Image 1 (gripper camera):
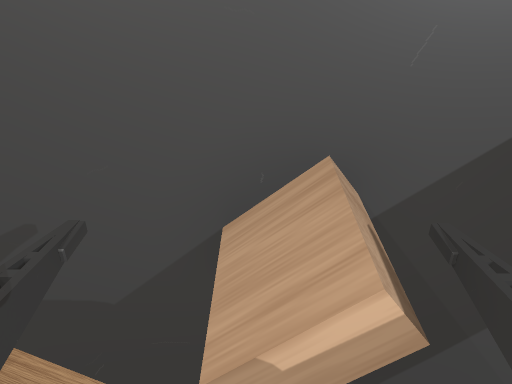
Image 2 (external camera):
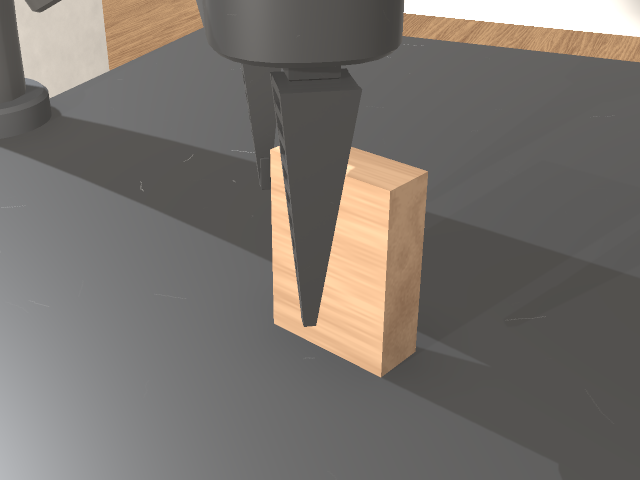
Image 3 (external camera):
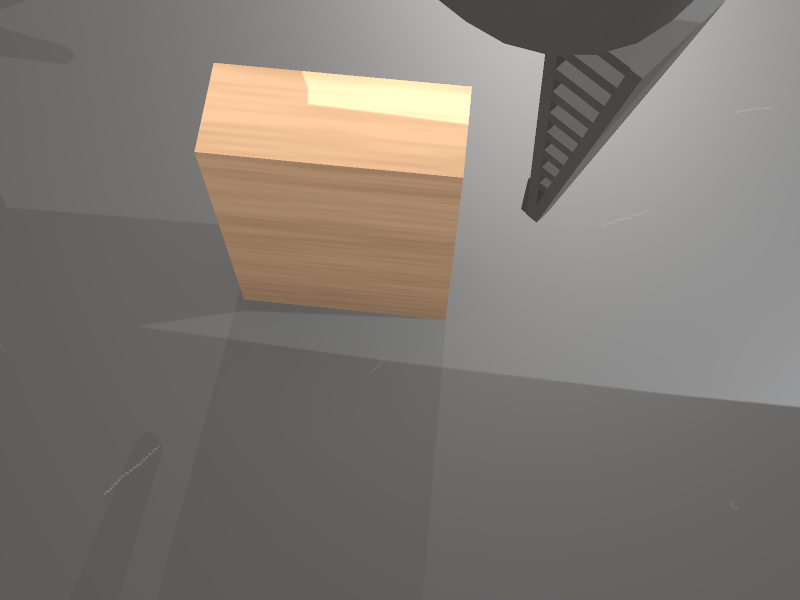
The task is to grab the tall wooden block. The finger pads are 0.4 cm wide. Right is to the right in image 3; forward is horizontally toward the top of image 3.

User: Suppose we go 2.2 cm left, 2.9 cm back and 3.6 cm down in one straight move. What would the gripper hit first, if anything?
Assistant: Nothing
